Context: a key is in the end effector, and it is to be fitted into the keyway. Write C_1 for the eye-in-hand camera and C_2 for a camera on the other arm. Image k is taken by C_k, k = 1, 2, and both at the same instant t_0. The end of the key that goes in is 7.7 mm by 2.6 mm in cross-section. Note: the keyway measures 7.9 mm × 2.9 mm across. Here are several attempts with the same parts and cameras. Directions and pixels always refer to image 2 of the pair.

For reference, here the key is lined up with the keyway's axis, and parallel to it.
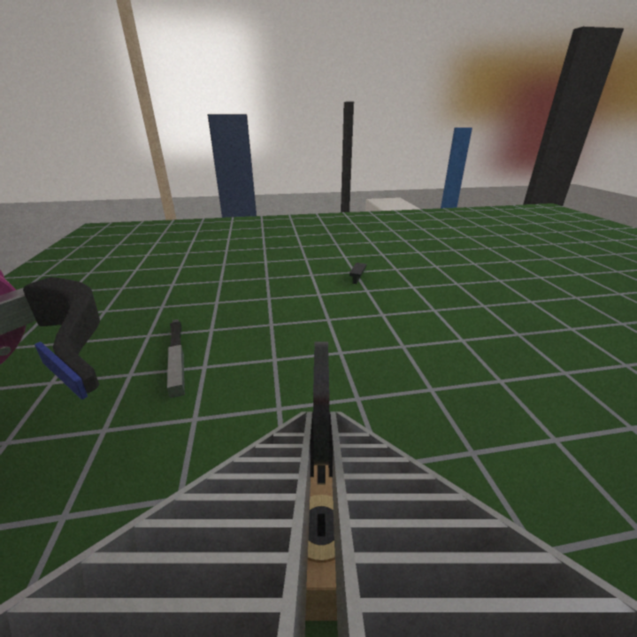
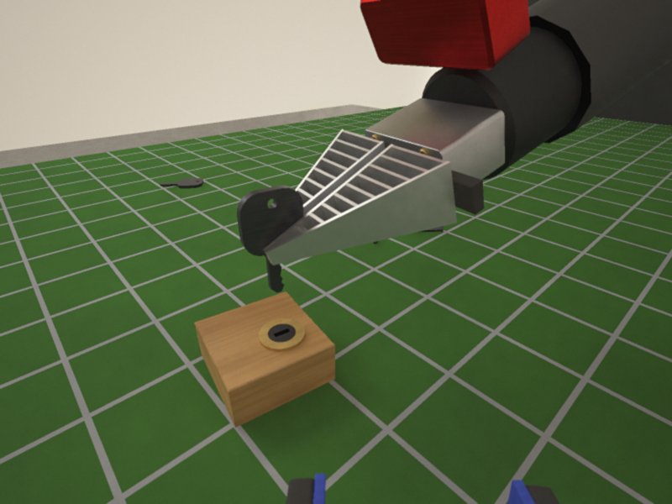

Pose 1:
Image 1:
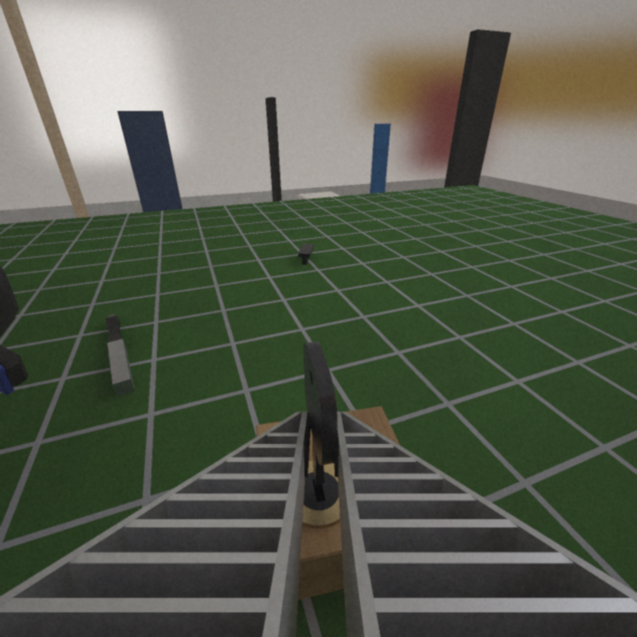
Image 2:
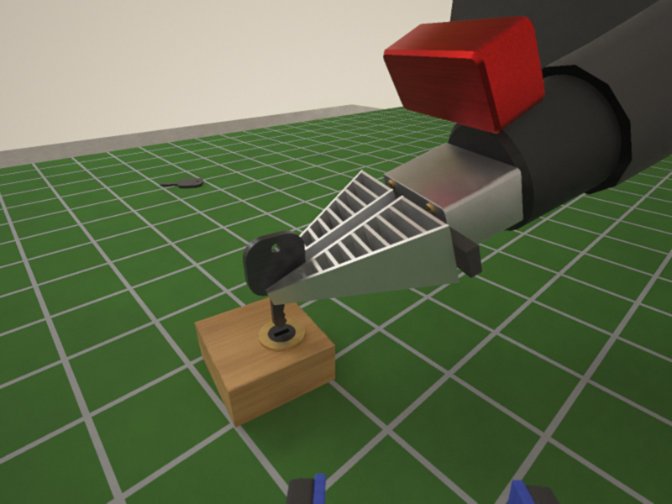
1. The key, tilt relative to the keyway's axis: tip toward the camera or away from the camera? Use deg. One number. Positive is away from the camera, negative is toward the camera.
0
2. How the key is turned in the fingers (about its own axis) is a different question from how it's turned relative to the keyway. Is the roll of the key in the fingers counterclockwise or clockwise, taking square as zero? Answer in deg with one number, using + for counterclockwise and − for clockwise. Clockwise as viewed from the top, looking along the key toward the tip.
+11
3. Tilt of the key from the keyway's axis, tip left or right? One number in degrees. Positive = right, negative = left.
0
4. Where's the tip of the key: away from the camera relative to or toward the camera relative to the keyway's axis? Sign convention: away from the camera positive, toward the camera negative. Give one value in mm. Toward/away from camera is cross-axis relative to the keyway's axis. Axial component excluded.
0

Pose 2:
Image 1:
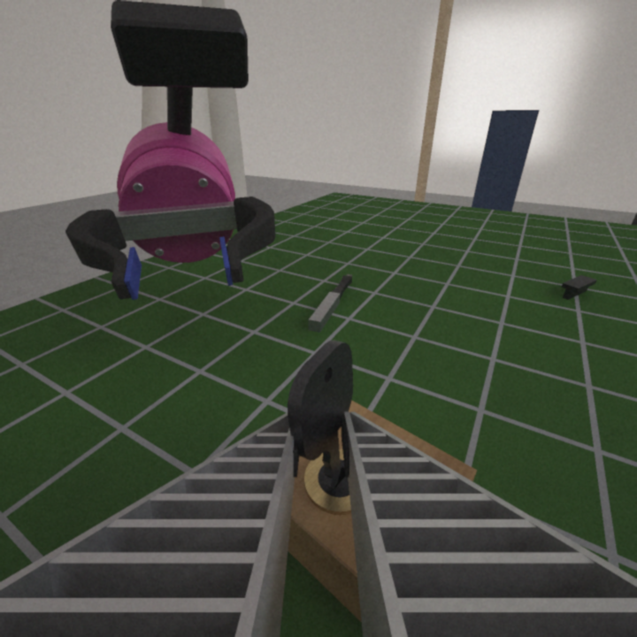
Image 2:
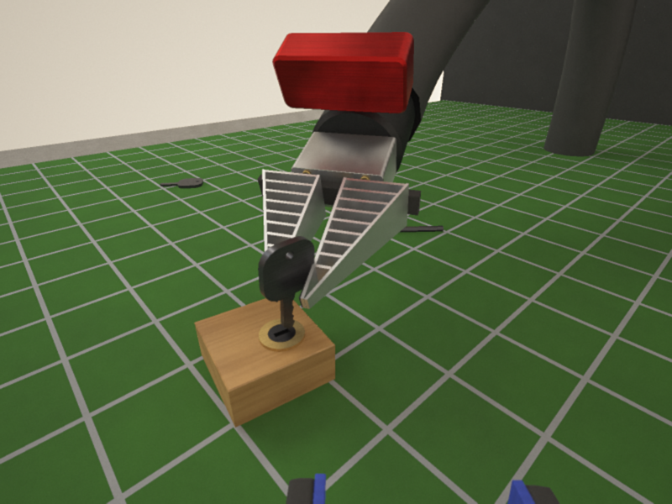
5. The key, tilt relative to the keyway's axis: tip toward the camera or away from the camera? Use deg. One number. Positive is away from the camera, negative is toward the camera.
+5
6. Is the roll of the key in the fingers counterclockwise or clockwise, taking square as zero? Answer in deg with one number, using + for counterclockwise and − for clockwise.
-30
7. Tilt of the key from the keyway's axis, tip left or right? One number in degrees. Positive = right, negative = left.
-2
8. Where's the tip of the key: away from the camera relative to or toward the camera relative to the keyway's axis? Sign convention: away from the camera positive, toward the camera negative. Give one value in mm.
+2

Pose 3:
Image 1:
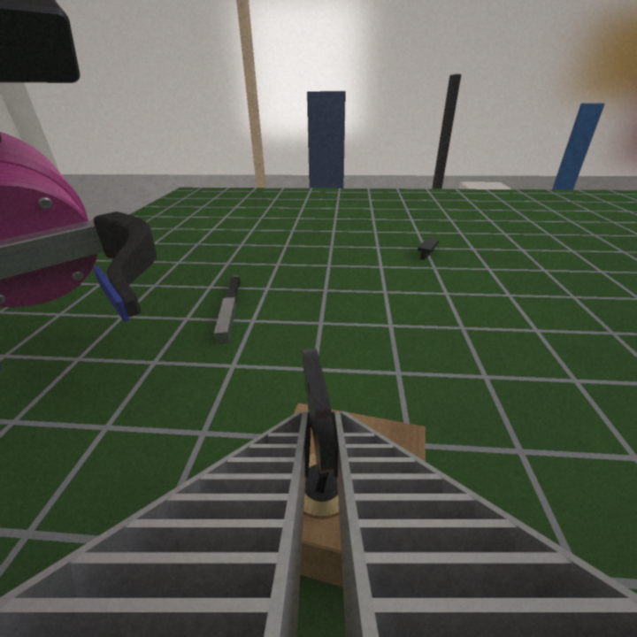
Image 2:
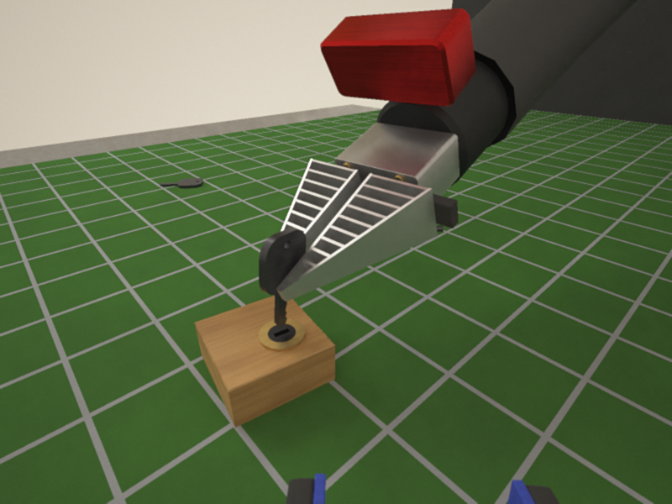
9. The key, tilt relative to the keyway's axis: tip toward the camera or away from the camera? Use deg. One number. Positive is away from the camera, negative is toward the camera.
-3
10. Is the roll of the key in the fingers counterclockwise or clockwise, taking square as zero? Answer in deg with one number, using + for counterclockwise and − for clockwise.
+10
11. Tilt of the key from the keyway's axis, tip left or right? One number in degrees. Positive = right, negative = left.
-6
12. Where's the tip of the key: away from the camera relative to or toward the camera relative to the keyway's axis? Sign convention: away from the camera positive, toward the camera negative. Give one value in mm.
0
